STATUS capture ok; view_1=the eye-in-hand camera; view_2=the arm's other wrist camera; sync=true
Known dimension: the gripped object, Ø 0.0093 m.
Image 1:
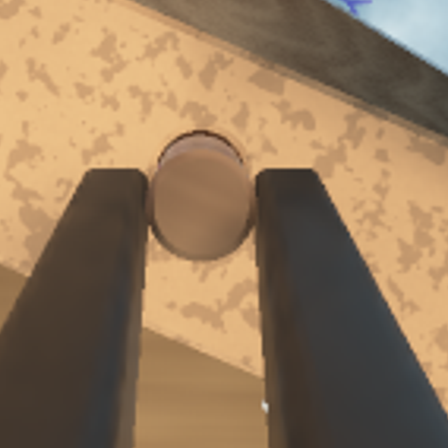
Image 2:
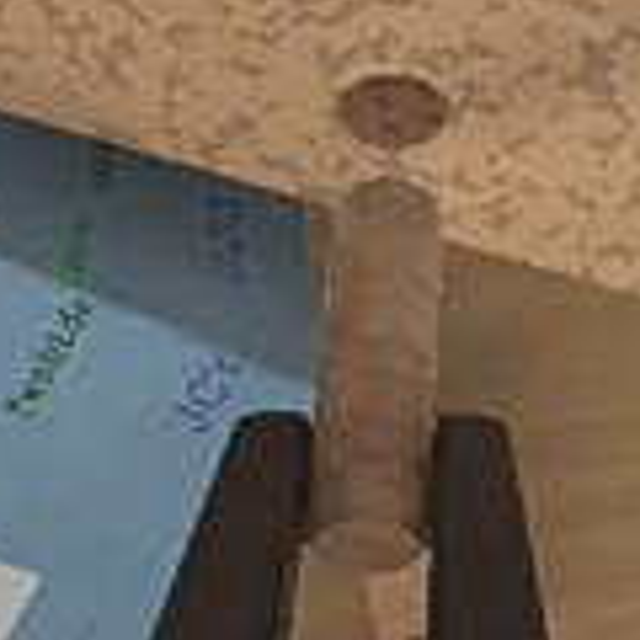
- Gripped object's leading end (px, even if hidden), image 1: [200, 179]
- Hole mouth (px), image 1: [200, 176]
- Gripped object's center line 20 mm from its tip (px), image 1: [200, 195]
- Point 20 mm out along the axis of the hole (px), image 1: [200, 189]
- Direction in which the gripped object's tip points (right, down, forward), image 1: [0.00, 0.00, 1.00]
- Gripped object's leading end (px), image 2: [388, 206]
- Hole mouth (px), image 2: [393, 118]
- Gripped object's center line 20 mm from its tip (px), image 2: [375, 407]
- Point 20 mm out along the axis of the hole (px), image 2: [382, 299]
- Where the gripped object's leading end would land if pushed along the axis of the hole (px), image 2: [393, 121]
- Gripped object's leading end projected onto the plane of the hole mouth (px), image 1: [200, 173]
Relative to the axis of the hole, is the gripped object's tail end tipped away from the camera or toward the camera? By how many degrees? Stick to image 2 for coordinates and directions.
0 deg
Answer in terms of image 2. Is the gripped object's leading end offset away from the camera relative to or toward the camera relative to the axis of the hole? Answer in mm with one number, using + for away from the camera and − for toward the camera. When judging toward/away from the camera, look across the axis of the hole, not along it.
0.3
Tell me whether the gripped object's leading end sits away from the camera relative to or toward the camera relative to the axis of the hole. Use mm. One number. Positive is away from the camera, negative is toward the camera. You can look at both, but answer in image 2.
0.3
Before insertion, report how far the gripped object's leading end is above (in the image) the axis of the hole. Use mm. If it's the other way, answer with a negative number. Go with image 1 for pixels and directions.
0.3
